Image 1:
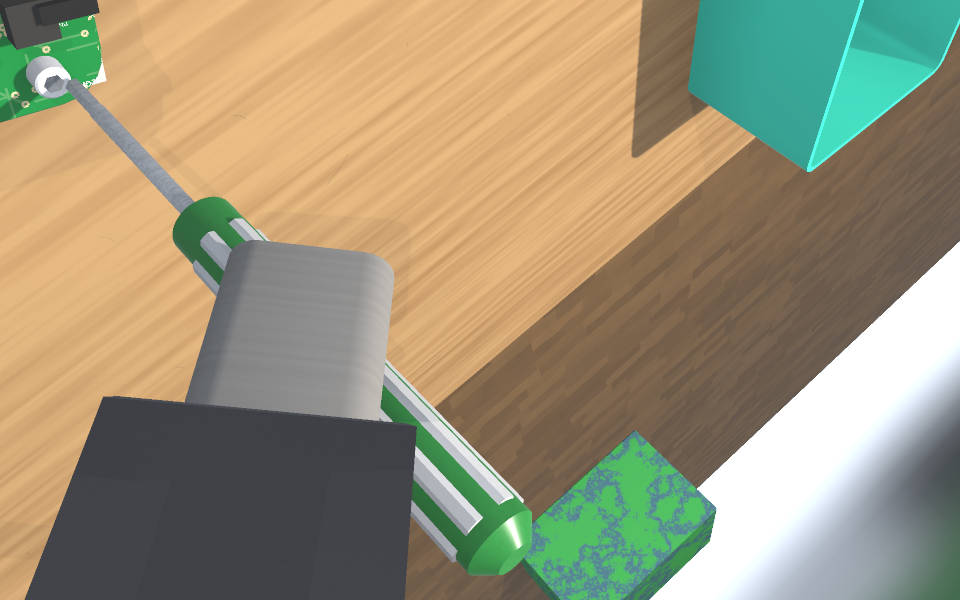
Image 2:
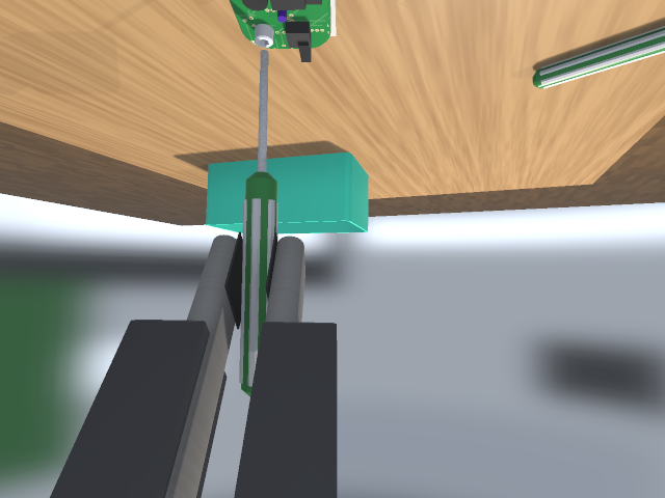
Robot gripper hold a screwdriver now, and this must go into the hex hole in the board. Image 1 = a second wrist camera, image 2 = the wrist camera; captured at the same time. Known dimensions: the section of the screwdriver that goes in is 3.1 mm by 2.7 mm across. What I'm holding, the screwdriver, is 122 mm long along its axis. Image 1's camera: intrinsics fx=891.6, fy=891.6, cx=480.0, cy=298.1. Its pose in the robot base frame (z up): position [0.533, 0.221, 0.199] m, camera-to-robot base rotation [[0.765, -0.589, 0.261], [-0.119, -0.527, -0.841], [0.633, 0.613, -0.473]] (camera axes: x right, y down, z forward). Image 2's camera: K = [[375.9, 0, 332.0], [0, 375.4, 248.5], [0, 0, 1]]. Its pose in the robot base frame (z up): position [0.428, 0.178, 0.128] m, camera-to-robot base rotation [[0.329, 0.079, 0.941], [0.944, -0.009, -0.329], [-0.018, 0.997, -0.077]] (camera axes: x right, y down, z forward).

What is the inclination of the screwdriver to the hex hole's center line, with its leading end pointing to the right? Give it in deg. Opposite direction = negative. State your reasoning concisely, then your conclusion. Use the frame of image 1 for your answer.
Leading end at x=73, y=85
50 mm back along its center line: x=212, y=234
If it were straight, that would be at x=202, y=240
The difference has a component of 11.5 px to the right
At about 6.3 px/mm, that's 11.5 / 6.3 = 1.8 mm
Its rear end leans asin(1.8 / 50) = 2° that way, so its leading end points to the left
Final answer: -2

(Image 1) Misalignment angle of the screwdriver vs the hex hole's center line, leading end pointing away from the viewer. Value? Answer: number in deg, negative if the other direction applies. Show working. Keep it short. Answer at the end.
Leading end at x=73, y=85
50 mm back along its center line: x=212, y=234
If it were straight, that would be at x=202, y=240
The difference has a component of 2.4 px away from the viewer
At about 4.3 px/mm, that's 2.4 / 4.3 = 0.6 mm
Its rear end leans asin(0.6 / 50) = 1° that way, so its leading end points toward the viewer
Final answer: -1

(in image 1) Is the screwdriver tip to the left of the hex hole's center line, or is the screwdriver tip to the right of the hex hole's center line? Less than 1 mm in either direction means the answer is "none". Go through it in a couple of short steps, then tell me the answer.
Leading end at x=73, y=85, hex hole at x=54, y=84
Gap along the axis ≈ 1.5 mm
Pushed straight in, it lands at x=69, y=81
Its miss has a component of 13.9 px to the right
Scale that way ≈ 5.47 px/mm
Offset = 13.9 / 5.47 = 2.5 mm
Final answer: right

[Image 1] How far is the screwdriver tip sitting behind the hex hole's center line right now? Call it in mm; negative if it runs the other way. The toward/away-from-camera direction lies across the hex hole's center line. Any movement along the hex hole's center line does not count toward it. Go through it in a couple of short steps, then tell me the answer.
Image 1: leading end at x=73, y=85, hex hole at x=54, y=84
Image 2: leading end at x=264, y=51, hex hole at x=263, y=42
Let g be the gap along the axis, d the offset away from image 1's camera, and s the offset to the right in image 1
s ≈ 2.5 mm
In image 1 it looks 1.9 mm out along the axis: 0.58 g + 0.81 d - 0.01 s = 1.9
In image 2 it looks 2.8 mm out along the axis: 0.84 g + 0.31 d + 0.44 s = 2.8
Solving: g = 1.6 mm, d = 1.3 mm
Final answer: 1.3
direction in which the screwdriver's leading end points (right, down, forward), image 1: [-0.66, -0.60, 0.46]
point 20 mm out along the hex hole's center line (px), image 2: x=262, y=97
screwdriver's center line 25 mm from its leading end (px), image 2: x=263, y=119
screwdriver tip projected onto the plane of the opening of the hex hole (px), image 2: x=264, y=47

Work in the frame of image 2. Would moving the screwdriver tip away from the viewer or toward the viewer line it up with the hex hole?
toward
